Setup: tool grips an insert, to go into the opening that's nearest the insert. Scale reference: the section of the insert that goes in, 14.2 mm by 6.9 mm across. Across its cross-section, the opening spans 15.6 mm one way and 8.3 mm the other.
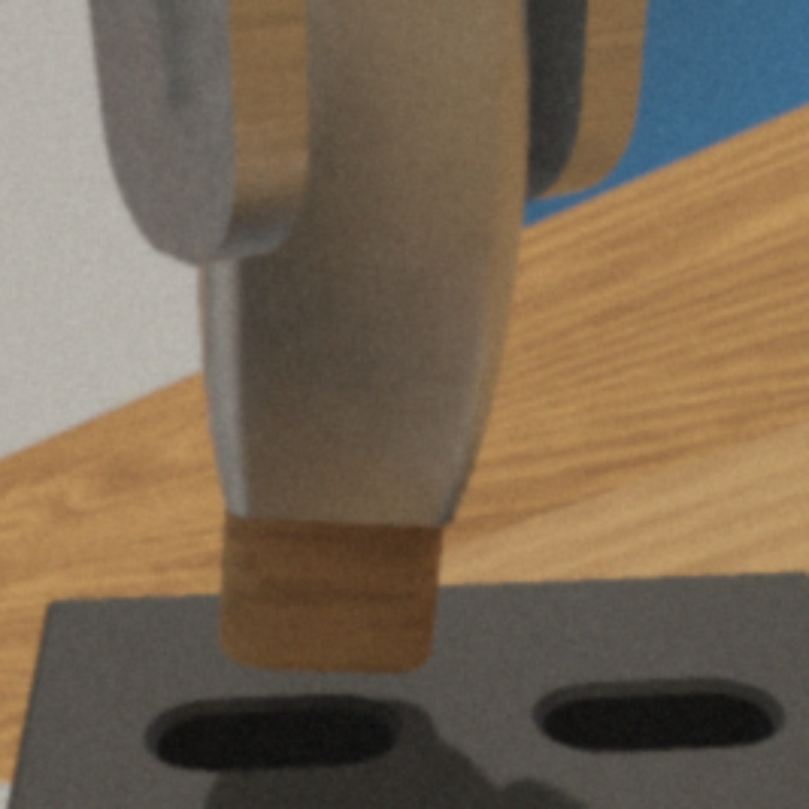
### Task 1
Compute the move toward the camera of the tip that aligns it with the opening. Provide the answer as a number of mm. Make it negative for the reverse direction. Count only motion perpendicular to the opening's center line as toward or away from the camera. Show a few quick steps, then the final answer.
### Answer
Tip at (324, 653), opening at (274, 731)
Gap along the axis ≈ 4.1 mm
Pushed straight in, it lands at (326, 708)
Its miss has a component of 21.0 px away from the camera
Scale that way ≈ 7.31 px/mm
Offset = 21.0 / 7.31 = 2.9 mm
=> +2.9
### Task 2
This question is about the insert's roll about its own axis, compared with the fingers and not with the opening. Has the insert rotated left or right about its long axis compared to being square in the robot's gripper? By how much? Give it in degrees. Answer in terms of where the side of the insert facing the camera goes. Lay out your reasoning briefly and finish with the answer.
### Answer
Across its tip, its midline runs from (223, 650) to (423, 656)
Square in the fingers, that would run from (239, 669) to (404, 638)
So it's rolled about 29° left
=> Left, 29°
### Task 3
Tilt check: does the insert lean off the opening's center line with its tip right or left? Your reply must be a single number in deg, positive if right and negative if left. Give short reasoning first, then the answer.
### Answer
Tip at (324, 653)
30 mm back along its center line: (360, 185)
If it were straight, that would be at (308, 192)
The difference has a component of 54.1 px right
At about 17.03 px/mm, that's 54.1 / 17.03 = 3.2 mm
Its tail end leans asin(3.2 / 30) = 6° that way, so its tip points left
=> -6
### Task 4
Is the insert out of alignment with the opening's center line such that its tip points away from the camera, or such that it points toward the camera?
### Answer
Toward
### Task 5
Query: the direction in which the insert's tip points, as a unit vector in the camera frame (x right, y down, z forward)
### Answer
[-0.10, 0.90, 0.42]
